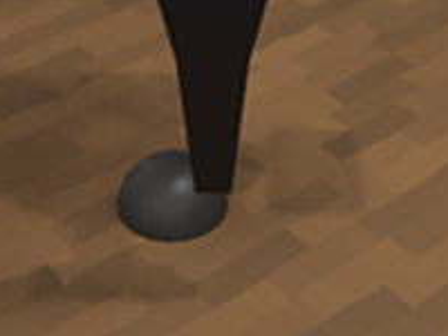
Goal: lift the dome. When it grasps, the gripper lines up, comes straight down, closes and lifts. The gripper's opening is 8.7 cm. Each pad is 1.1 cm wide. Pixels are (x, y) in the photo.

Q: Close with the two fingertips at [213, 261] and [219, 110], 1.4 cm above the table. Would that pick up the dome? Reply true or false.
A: false
